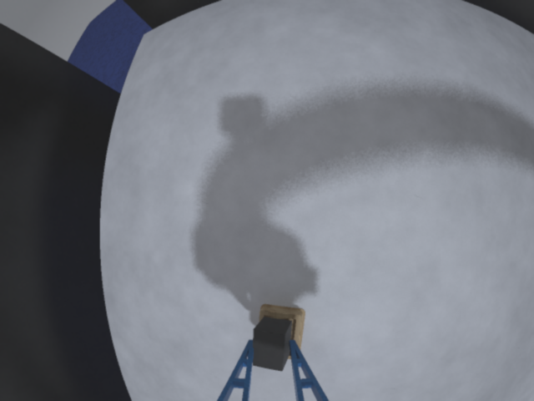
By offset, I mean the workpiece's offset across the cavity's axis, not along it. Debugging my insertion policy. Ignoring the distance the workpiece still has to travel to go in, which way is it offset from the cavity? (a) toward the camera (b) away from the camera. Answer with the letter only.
a
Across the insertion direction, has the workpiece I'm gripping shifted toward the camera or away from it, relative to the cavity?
It has shifted toward the camera.
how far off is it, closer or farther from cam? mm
closer, 5 mm
